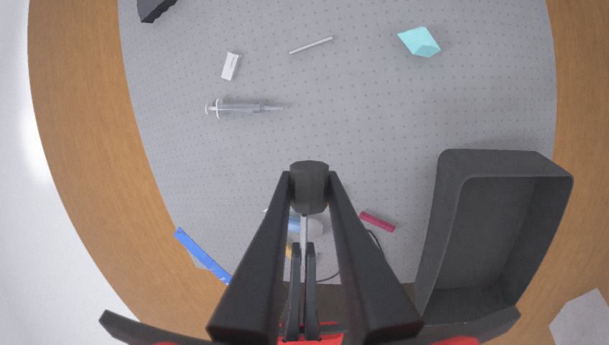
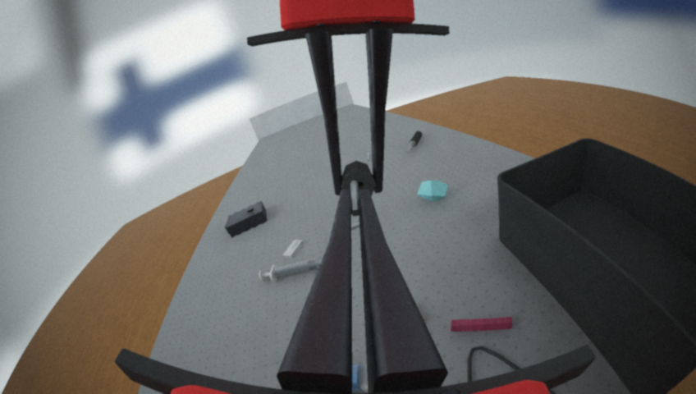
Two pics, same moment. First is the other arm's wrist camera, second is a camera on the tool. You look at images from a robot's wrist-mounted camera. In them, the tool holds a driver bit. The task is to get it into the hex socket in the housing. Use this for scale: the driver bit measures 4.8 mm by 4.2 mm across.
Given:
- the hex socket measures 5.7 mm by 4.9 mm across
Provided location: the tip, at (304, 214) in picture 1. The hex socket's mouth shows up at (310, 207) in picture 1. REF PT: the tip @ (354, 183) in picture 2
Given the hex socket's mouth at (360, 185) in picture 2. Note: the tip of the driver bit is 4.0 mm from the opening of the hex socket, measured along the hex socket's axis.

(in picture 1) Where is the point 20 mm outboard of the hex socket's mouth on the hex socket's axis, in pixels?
(310, 233)

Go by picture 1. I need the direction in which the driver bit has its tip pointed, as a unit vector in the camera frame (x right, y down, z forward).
[0.02, -0.93, -0.36]

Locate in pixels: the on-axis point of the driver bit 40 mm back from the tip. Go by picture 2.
(355, 210)

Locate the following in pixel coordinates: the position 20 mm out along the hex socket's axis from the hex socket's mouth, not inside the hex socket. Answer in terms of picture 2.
(362, 195)

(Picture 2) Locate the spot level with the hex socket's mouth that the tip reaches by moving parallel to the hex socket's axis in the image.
(353, 181)

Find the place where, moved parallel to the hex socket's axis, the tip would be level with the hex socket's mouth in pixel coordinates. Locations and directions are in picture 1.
(304, 209)

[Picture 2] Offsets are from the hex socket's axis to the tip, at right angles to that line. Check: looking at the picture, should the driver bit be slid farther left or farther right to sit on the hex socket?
Farther right

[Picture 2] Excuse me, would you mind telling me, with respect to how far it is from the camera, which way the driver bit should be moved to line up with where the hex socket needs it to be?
Farther from the camera

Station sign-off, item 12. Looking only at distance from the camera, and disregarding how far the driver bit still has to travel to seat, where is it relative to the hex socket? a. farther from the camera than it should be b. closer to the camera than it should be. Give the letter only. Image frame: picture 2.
b

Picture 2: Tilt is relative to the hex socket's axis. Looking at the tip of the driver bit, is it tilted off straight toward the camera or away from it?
Toward

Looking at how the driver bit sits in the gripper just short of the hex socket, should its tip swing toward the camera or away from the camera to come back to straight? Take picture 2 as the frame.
Its tip should swing 2.7° away from the camera.

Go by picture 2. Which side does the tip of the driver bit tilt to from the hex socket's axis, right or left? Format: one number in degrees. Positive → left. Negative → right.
-1.4

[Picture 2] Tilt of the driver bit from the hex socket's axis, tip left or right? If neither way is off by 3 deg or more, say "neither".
neither

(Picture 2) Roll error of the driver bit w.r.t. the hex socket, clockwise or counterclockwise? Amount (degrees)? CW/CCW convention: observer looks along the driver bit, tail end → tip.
Hard to tell from this view: somewhere between 7.0 deg clockwise and 28.0 deg counterclockwise. A closer look or another angle would help.

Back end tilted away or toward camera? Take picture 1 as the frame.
away

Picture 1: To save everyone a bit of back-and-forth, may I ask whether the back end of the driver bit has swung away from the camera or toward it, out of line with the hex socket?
Away
